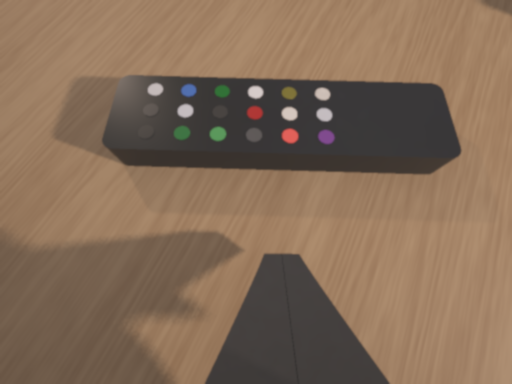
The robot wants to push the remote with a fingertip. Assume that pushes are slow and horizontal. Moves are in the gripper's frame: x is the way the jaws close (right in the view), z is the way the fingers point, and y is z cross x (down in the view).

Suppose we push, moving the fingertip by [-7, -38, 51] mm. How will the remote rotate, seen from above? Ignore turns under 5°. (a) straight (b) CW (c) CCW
b

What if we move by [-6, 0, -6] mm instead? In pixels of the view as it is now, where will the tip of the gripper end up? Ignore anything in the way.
[265, 269]

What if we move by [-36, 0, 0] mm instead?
[185, 256]
